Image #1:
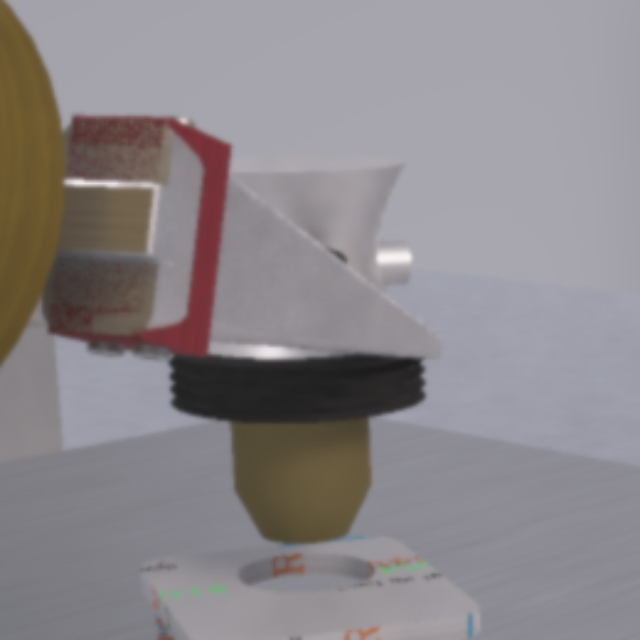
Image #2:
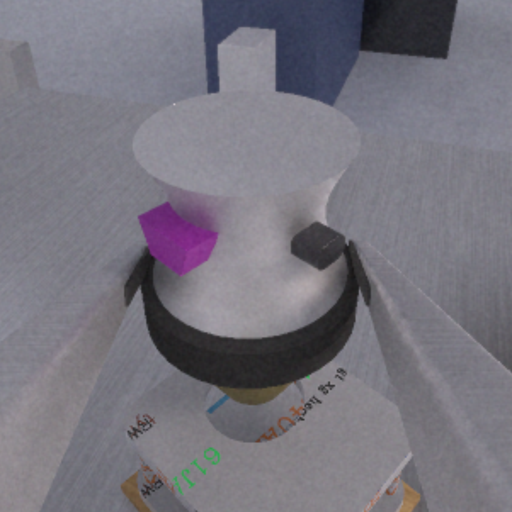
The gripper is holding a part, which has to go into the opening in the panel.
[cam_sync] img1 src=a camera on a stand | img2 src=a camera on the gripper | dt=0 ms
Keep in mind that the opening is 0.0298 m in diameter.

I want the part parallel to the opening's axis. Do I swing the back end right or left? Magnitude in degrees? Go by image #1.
right, 0.2 deg
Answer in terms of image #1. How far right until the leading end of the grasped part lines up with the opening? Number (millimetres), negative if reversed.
0.0
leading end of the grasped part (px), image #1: [305, 532]
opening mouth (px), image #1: [306, 572]
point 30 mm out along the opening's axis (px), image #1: [301, 436]
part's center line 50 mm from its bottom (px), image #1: [295, 299]
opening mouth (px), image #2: [253, 396]
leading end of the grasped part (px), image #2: [253, 376]
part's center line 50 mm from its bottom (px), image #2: [249, 238]
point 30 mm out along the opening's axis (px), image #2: [252, 323]
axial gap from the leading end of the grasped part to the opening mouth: 8.9 mm
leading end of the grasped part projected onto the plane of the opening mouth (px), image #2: [253, 396]
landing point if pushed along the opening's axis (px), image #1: [306, 572]
